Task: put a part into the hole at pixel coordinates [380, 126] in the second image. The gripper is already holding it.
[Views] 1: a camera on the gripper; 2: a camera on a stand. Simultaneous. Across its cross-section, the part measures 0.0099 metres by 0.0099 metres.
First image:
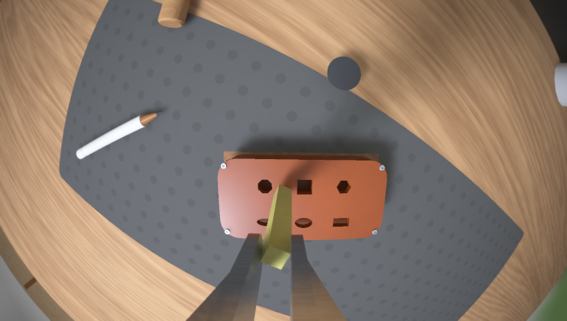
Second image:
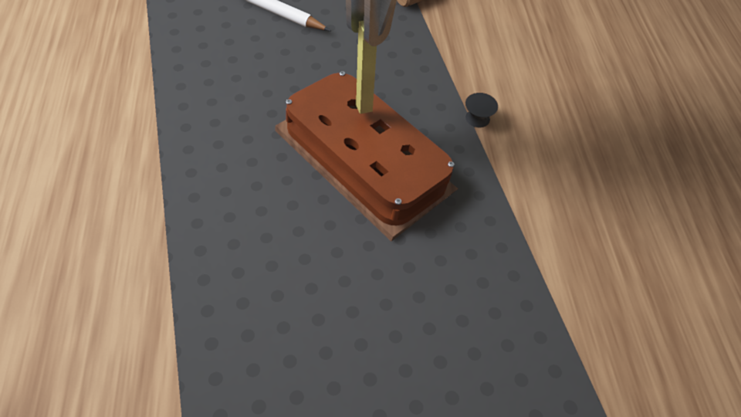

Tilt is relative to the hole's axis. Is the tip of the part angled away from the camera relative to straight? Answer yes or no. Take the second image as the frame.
yes
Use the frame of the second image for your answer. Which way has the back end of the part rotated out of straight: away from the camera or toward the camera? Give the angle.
Toward the camera, 2.4°
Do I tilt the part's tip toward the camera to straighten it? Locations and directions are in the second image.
Yes.
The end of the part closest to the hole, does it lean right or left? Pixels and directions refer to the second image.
It leans right.
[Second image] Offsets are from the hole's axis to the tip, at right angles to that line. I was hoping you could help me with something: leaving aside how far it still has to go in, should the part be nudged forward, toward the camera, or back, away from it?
forward
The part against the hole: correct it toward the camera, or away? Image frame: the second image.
toward the camera
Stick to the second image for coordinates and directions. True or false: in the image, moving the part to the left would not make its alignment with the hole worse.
False
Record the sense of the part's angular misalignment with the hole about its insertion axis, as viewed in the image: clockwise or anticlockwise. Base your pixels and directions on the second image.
clockwise
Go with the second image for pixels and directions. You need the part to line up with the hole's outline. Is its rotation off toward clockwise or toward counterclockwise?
It's off toward clockwise.
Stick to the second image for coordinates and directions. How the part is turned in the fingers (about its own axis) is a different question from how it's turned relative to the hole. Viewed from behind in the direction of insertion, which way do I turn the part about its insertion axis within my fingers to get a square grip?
Anticlockwise
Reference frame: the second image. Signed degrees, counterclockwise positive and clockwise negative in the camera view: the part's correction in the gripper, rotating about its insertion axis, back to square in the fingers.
24.2°
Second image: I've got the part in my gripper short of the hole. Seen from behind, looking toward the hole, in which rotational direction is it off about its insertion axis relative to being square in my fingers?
Clockwise
